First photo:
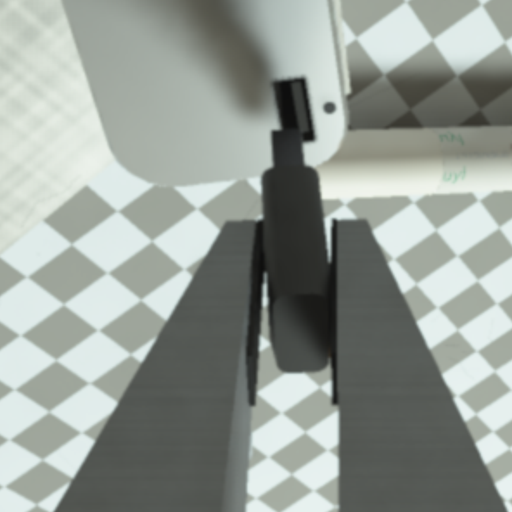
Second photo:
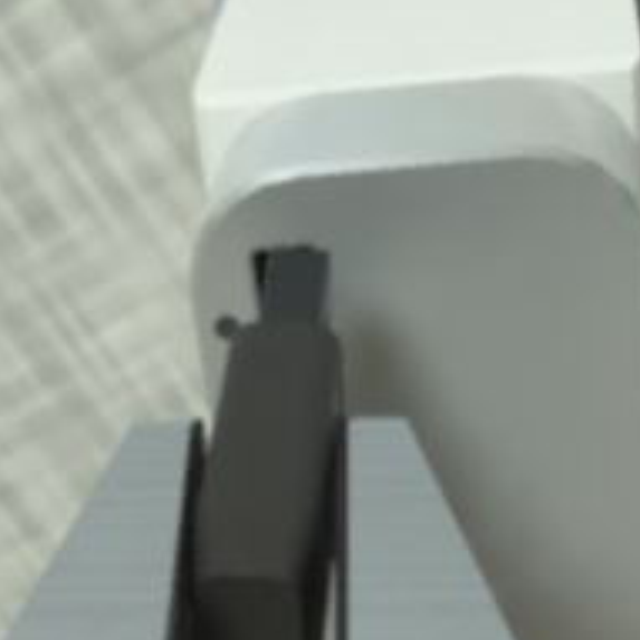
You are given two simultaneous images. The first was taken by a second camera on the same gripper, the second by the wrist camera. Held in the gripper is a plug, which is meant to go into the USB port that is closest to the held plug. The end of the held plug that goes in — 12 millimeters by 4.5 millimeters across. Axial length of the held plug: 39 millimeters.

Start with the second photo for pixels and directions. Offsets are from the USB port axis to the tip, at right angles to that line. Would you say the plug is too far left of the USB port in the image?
No
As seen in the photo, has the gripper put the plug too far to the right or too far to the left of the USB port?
It has put it too far to the right.
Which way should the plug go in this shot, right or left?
It should go left.
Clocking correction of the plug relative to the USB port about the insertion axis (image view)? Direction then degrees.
CCW 6 deg
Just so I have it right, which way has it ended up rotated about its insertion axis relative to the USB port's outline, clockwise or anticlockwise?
Clockwise
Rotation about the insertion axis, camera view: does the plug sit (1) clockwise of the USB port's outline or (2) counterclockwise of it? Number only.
1
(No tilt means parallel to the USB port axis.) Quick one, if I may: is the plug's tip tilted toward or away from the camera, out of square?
Toward
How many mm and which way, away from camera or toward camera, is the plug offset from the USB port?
3.9 mm toward the camera.
